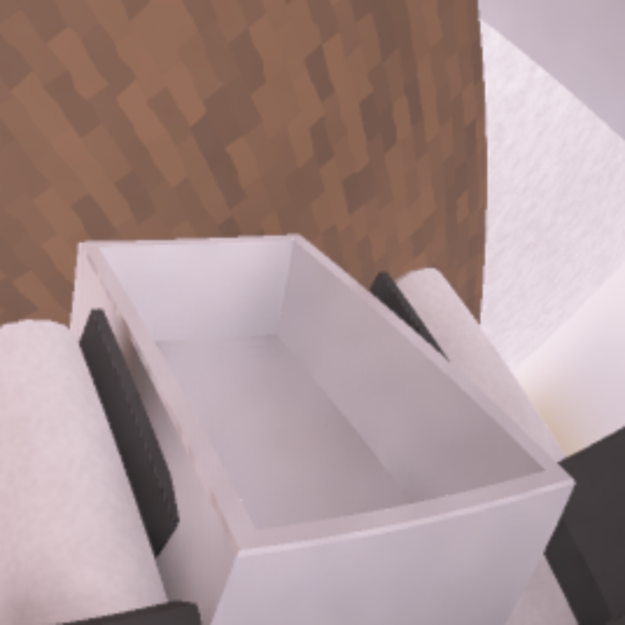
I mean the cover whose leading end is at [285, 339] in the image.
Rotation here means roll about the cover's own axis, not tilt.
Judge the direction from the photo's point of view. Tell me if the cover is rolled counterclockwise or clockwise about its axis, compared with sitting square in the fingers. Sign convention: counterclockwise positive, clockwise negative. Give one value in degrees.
-11
